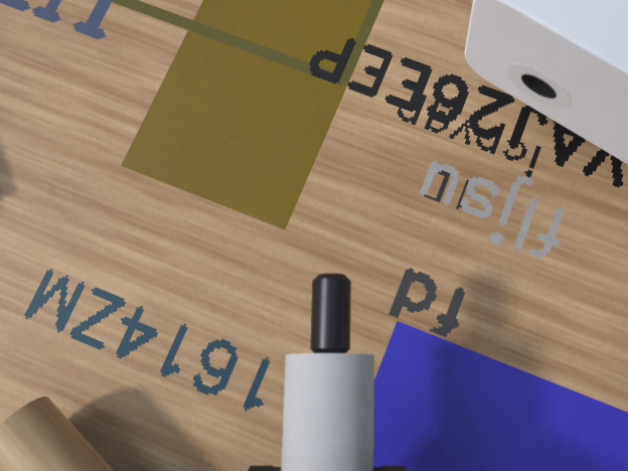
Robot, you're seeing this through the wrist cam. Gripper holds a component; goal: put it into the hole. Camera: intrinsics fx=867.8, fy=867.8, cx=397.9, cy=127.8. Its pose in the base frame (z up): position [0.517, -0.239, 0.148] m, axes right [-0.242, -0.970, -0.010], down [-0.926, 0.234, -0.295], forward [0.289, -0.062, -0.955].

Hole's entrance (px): x=538, y=86
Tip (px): x=331, y=275
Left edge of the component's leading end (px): x=318, y=274
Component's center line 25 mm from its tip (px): x=327, y=463
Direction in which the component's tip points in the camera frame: [0.00, -0.96, 0.29]
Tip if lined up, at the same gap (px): x=393, y=314
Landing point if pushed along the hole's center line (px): x=477, y=56
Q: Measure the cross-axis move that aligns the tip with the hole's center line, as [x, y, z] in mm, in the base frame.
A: [-7.6, -7.1, 2.2]
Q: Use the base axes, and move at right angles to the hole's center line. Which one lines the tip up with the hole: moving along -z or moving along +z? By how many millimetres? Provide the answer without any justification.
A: +z, 2.2 mm
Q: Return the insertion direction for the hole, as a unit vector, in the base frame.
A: [0.68, -0.73, 0.00]
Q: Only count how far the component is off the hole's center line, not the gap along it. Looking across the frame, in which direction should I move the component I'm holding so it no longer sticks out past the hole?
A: To the right.
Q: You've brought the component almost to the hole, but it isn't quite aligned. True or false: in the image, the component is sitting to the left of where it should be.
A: True
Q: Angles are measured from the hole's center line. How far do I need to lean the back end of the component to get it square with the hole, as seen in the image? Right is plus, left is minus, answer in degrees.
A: -33°
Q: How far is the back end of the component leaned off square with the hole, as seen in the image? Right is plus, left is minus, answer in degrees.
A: 33°
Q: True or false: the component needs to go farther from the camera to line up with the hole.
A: False
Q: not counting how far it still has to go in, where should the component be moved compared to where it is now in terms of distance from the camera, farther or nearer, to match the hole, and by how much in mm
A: nearer, 3.3 mm
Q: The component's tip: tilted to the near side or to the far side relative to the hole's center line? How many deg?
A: Far side, 4°
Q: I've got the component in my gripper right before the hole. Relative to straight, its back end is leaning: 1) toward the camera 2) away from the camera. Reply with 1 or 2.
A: 1
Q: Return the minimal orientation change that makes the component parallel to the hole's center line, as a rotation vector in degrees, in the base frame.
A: [0, 0, -33]
